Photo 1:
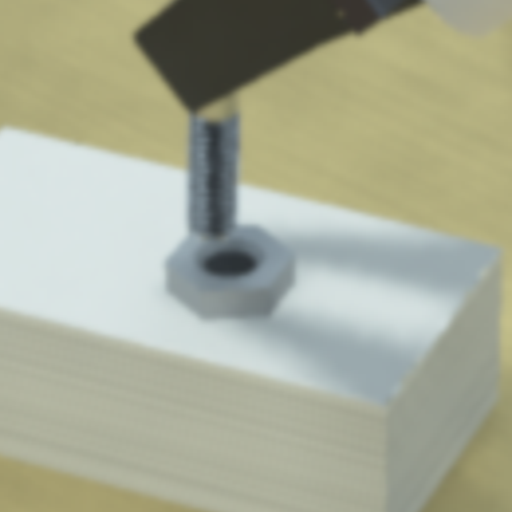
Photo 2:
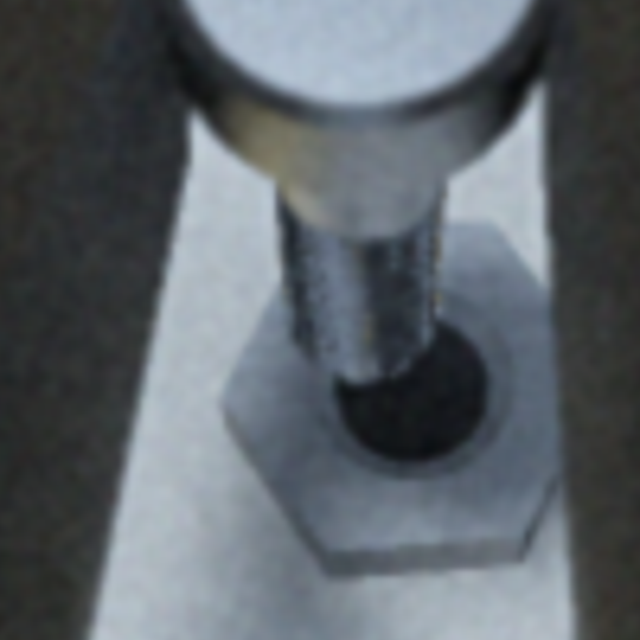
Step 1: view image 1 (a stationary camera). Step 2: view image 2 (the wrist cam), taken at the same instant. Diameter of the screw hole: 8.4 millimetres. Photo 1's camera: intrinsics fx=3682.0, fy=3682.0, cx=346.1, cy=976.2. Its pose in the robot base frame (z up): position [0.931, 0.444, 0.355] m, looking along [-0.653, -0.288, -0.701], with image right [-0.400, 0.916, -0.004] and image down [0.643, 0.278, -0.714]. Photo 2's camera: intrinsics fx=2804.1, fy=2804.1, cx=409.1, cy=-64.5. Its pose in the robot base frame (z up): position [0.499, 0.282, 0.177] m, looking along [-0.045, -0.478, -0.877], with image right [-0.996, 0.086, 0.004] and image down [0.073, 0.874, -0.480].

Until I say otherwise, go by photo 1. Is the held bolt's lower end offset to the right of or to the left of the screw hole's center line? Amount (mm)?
left, 2.6 mm
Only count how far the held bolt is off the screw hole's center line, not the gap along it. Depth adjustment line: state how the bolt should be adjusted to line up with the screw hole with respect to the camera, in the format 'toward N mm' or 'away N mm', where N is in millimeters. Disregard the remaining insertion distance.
away 1.5 mm
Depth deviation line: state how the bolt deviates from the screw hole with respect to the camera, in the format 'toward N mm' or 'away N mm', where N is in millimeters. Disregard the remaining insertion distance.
toward 1.5 mm
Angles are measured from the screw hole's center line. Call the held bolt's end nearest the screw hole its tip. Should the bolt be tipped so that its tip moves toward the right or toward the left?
Its tip should move toward the right.
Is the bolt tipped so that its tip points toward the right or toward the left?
Its tip points toward the left.
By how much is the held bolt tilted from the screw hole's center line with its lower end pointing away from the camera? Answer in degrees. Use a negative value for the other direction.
+1
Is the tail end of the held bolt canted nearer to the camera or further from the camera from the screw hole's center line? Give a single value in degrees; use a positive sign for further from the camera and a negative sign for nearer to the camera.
-1
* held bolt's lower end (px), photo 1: (212, 227)
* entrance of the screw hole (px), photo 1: (229, 257)
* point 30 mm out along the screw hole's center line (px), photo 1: (224, 86)
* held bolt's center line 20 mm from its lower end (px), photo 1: (214, 114)
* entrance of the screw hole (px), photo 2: (412, 380)
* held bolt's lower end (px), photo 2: (361, 309)
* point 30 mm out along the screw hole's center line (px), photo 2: (415, 146)
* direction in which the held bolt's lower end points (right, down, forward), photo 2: [-0.01, 0.44, 0.90]
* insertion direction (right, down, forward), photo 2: [0.00, 0.48, 0.88]
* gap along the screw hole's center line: 6.5 mm
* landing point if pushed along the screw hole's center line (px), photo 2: (362, 353)
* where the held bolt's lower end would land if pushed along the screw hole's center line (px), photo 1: (213, 263)
